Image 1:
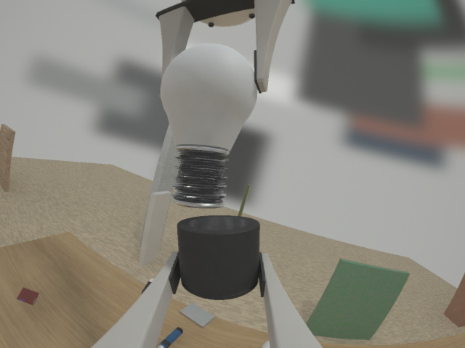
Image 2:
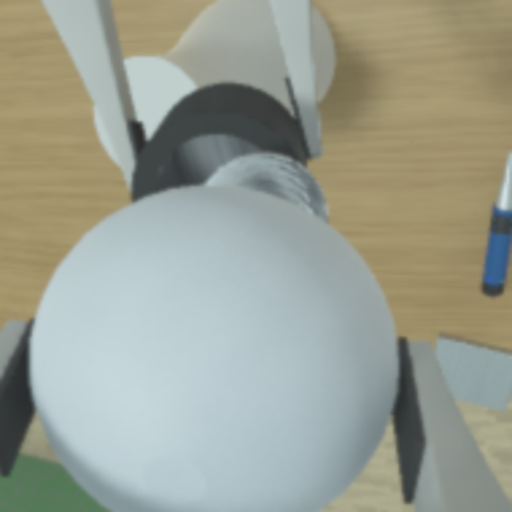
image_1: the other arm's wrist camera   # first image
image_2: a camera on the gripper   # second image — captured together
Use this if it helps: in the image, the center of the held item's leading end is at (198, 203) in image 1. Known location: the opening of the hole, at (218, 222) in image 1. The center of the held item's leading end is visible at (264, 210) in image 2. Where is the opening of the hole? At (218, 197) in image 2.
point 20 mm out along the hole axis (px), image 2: (208, 234)
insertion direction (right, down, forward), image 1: [0.01, 1.00, -0.02]
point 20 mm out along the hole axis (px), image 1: (218, 178)

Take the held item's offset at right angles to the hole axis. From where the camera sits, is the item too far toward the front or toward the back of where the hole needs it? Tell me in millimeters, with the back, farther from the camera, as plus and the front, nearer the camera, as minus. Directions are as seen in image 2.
-2.0 mm

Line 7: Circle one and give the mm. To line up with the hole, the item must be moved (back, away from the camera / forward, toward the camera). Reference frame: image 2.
Back, away from the camera, 2.0 mm
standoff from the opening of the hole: 8.2 mm
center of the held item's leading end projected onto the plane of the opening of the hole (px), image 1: (198, 221)
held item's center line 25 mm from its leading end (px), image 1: (202, 150)

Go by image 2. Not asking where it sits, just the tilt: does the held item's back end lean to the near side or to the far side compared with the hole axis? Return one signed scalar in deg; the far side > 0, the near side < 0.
2

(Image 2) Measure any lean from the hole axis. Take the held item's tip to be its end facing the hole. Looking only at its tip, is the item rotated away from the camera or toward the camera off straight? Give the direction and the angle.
Toward the camera, 2°
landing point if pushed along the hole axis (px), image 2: (266, 196)

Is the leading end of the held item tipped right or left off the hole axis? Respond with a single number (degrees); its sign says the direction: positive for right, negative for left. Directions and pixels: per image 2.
5

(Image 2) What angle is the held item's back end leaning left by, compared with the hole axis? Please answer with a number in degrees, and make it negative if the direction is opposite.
5

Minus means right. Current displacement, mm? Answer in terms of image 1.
9.2 mm

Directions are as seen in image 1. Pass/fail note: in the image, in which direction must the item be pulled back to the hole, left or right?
Right
